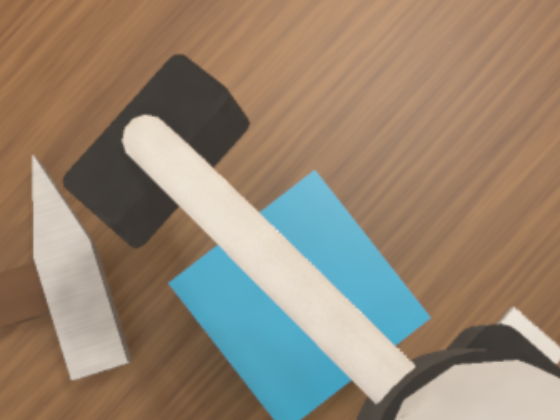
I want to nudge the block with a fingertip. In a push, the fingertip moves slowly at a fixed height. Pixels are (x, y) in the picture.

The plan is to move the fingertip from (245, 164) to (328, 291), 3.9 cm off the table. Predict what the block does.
It slides, and turns clockwise by about 25° (seen from above).

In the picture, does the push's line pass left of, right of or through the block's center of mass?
Right of it

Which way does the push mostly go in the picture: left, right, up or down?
down
